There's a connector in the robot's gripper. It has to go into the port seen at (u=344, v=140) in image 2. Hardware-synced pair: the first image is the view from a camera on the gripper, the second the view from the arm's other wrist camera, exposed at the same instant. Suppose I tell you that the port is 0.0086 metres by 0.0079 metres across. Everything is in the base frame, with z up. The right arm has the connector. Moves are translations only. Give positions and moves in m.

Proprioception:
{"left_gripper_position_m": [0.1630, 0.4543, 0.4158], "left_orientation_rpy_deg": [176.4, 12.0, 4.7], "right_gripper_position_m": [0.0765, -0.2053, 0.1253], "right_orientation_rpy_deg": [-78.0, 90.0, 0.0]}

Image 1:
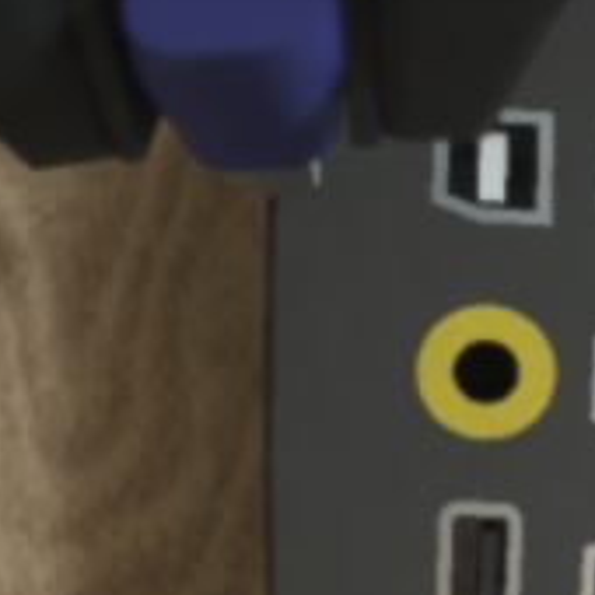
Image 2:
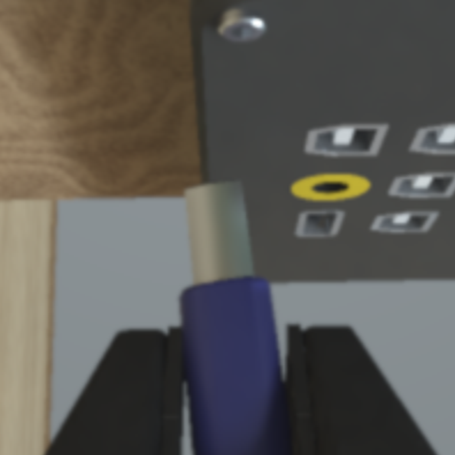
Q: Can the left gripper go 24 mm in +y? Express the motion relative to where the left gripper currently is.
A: [0.0000, 0.0240, 0.0000]
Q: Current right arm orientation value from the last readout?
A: [-78.0, 90.0, 0.0]
